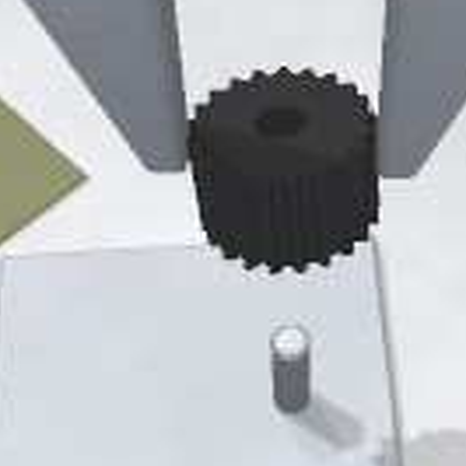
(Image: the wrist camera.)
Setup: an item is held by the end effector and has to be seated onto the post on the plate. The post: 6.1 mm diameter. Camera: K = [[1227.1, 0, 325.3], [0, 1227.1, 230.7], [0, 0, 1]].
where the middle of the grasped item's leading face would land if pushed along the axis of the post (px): [293, 332]
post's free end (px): [290, 340]
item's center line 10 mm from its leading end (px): [283, 151]
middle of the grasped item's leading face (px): [290, 211]
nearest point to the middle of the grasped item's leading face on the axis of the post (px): [287, 220]
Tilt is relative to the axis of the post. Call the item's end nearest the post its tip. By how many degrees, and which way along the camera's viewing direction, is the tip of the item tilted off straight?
15° toward the camera
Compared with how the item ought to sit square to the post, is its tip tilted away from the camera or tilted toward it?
Toward it
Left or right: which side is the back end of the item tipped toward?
Left
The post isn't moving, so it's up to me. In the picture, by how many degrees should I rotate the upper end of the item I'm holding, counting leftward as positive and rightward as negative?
-4°
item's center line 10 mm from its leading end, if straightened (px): [289, 166]
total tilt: 15°
